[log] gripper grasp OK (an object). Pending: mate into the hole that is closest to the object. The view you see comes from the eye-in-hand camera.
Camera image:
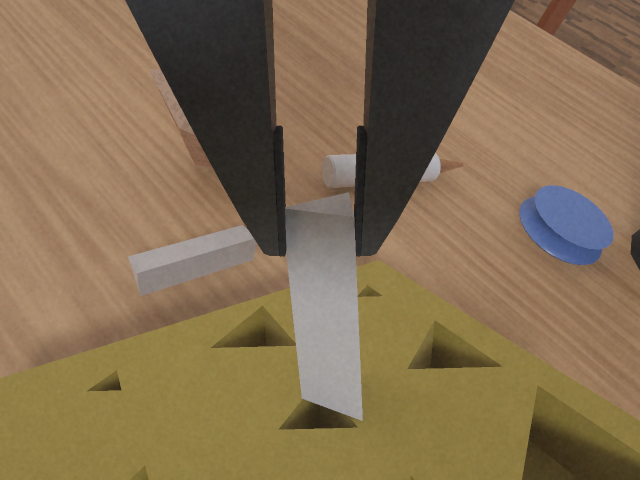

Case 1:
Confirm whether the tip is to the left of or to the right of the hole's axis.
right
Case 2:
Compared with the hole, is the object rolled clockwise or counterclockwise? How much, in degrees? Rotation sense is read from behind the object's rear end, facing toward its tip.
clockwise, 30°
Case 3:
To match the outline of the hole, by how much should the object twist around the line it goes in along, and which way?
Anticlockwise, 30°.
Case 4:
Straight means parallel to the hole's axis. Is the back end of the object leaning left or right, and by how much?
Left, 2°
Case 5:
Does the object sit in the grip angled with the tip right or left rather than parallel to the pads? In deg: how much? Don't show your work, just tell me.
right, 4°
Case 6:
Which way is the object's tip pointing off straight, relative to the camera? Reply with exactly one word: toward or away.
toward
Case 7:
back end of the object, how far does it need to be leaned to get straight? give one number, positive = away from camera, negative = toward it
-2°
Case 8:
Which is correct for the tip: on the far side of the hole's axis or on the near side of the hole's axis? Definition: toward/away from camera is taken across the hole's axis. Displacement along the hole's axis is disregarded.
far side
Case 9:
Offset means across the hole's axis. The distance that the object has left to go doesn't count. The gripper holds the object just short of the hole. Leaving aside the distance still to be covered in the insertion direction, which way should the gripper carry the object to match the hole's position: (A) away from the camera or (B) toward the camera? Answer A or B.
B
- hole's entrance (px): [318, 410]
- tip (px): [340, 396]
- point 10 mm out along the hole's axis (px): [316, 380]
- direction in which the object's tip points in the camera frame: [0.07, 0.92, 0.38]
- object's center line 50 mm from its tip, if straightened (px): [337, 220]
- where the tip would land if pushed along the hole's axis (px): [340, 398]
